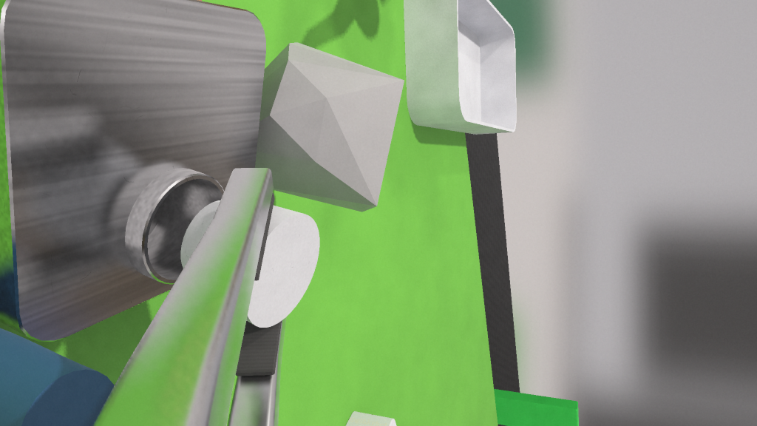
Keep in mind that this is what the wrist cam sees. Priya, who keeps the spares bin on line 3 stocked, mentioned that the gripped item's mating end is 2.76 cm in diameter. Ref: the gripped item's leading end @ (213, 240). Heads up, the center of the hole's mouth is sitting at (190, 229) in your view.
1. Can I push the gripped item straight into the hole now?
Yes. It's lined up and straight, so slide it straight in.

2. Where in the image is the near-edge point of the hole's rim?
(154, 216)

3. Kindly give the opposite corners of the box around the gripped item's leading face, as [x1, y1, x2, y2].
[180, 200, 242, 280]

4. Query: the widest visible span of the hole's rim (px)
107 px

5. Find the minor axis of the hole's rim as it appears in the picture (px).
69 px

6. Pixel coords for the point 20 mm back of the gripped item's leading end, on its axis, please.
(274, 266)

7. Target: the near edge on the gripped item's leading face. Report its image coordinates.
(186, 230)

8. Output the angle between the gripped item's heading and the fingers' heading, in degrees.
58 degrees

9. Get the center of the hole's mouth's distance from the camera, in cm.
14.8 cm

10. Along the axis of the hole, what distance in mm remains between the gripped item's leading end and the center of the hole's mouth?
8.3 mm

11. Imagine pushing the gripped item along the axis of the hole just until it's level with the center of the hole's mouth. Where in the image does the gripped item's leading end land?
(189, 231)

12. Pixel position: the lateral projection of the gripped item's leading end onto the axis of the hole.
(214, 238)

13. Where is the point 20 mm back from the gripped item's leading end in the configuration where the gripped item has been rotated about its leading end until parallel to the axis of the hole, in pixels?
(276, 264)

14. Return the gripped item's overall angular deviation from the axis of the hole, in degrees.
2 degrees
